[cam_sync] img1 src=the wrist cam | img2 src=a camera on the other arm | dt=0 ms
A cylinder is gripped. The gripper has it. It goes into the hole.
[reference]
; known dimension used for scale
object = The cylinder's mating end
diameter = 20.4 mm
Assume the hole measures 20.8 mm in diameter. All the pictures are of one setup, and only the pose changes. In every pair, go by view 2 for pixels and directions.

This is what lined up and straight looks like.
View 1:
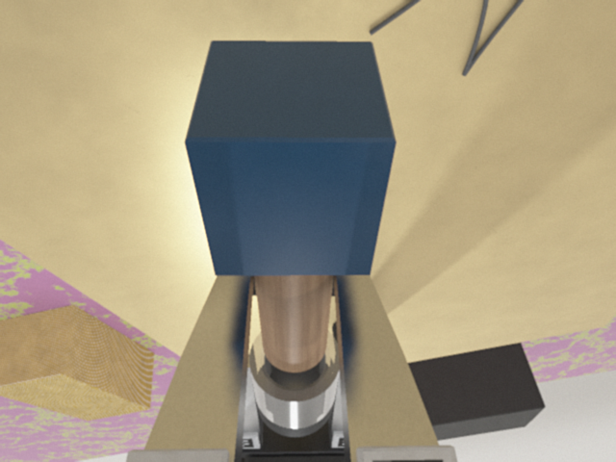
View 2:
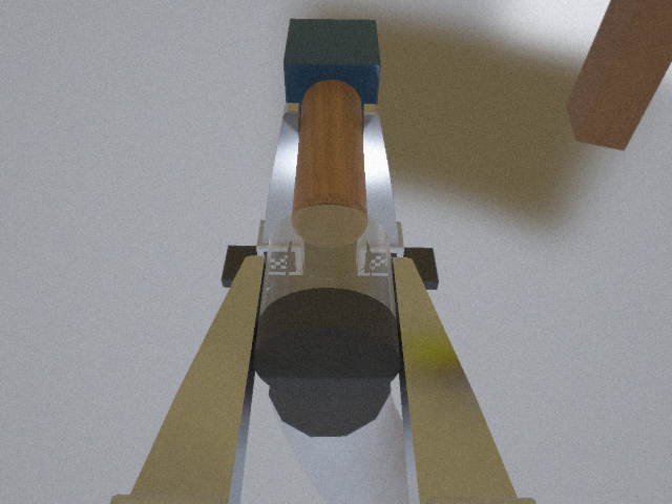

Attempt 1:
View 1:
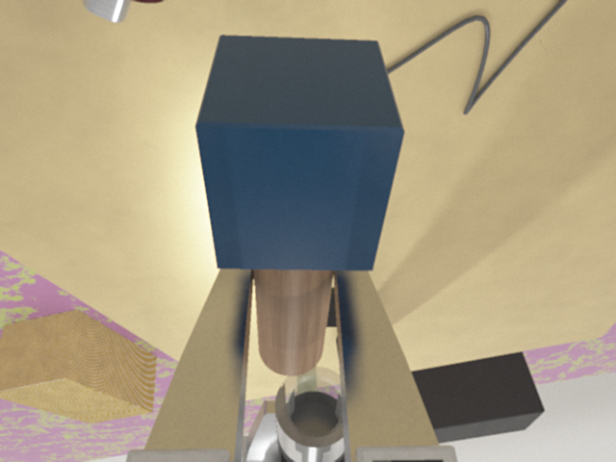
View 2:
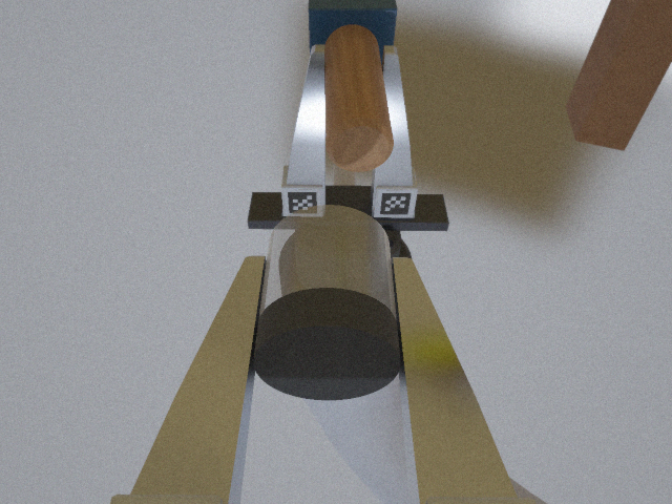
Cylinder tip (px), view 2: (360,149)
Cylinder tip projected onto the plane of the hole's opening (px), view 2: (364,240)
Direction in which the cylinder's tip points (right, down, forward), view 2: [0.03, 0.76, -0.65]

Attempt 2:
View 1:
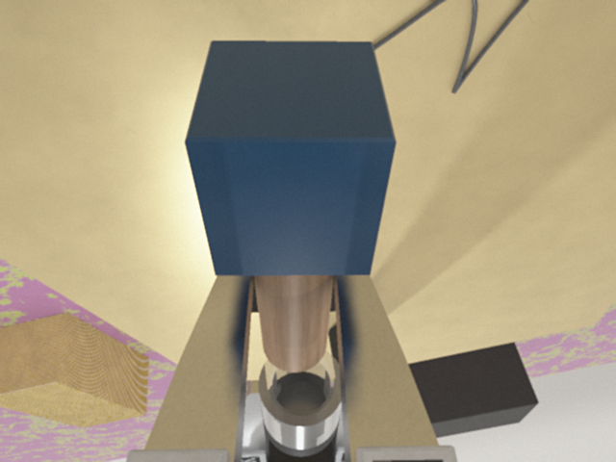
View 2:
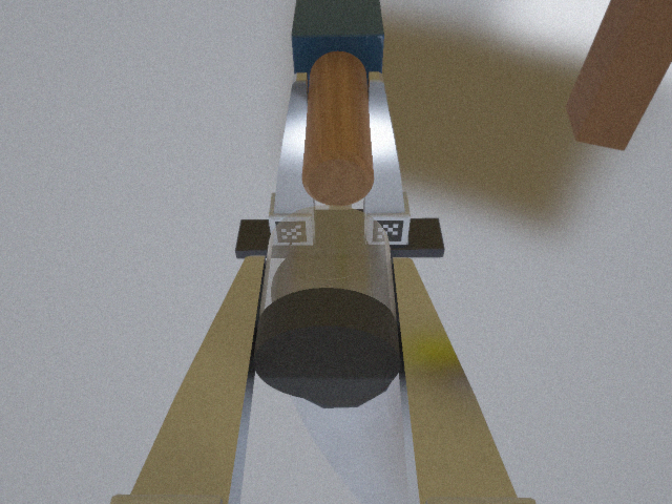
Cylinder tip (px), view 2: (337,183)
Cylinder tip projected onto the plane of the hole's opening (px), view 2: (337,242)
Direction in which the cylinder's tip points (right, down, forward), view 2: [0.00, 0.74, -0.68]

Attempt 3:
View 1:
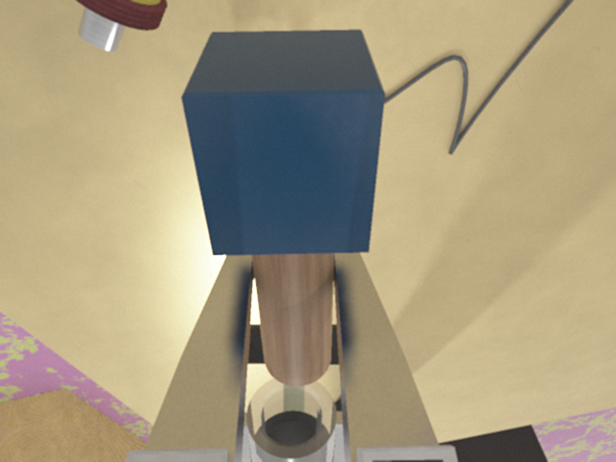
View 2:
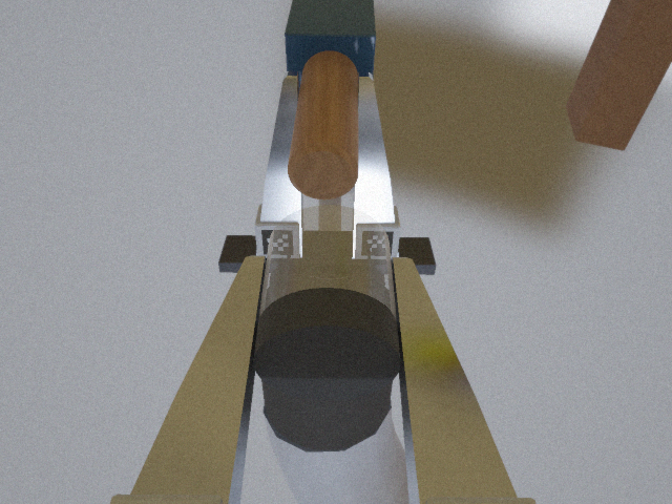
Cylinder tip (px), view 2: (322,176)
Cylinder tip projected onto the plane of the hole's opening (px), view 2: (320,241)
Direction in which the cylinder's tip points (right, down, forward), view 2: [-0.03, 0.72, -0.70]

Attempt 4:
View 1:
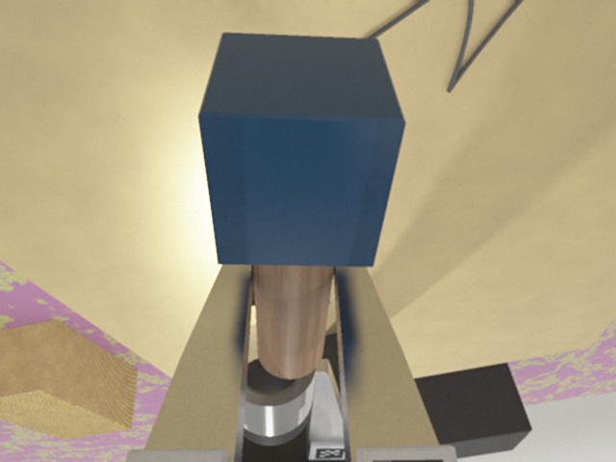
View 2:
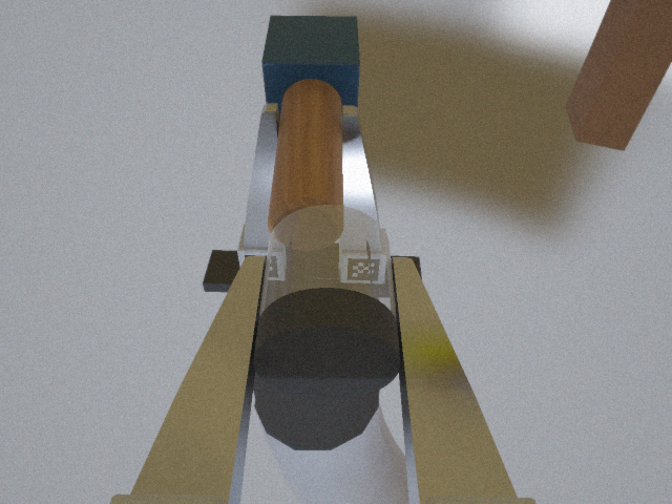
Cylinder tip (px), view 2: (305,230)
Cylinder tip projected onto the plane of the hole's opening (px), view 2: (304,251)
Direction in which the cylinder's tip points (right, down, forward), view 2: [0.00, 0.76, -0.65]

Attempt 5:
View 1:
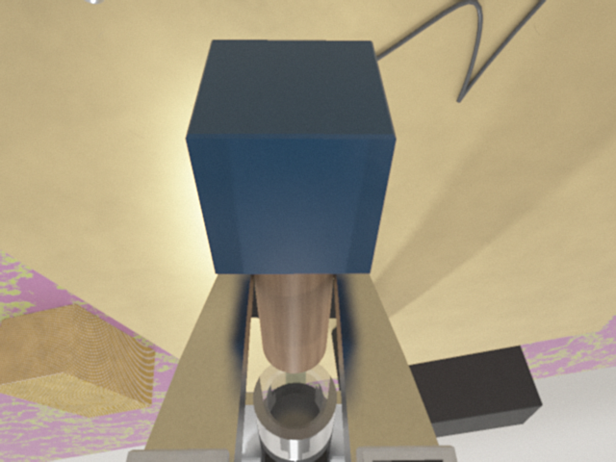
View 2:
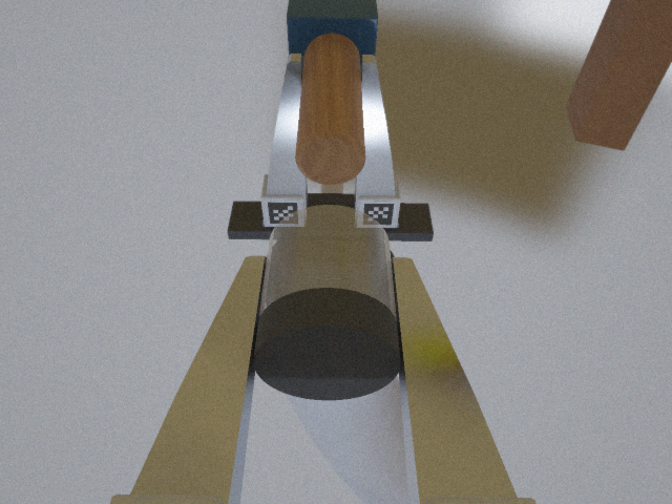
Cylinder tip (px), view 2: (330,162)
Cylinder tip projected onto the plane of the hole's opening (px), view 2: (329,236)
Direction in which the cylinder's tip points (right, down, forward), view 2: [0.00, 0.75, -0.66]
